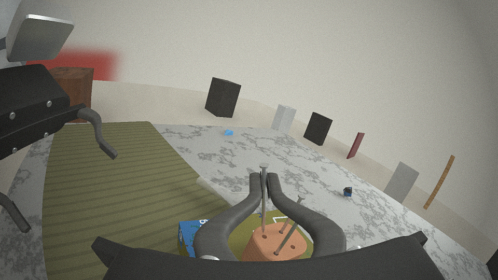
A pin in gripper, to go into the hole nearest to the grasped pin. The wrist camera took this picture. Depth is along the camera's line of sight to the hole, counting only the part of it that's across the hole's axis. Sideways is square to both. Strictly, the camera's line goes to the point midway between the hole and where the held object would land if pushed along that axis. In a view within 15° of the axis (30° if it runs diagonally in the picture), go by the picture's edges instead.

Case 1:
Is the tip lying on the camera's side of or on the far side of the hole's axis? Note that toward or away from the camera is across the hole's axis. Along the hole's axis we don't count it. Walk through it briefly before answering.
Tip at x=263, y=232, hole at x=264, y=236
Gap along the axis ≈ 0.2 mm
Pushed straight in, it lands at x=263, y=232
Its miss has a component of 2.7 px away from the camera
Scale that way ≈ 1.1 px/mm
Offset = 2.7 / 1.1 = 2.5 mm
Answer: far side
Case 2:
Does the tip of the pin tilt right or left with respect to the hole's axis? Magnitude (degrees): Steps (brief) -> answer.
Tip at x=263, y=232
30 mm back along its center line: x=263, y=195
If it were straight, that would be at x=281, y=197
The difference has a component of 16.4 px left
At about 1.83 px/mm, that's 16.4 / 1.83 = 9.0 mm
Its back end leans asin(9.0 / 30) = 17° that way, so its tip points right
Answer: 17° right
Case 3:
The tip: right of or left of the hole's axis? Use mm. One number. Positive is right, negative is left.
-1.9
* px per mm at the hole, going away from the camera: 1.1
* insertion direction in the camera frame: [-0.29, 0.90, 0.32]
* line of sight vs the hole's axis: 45°
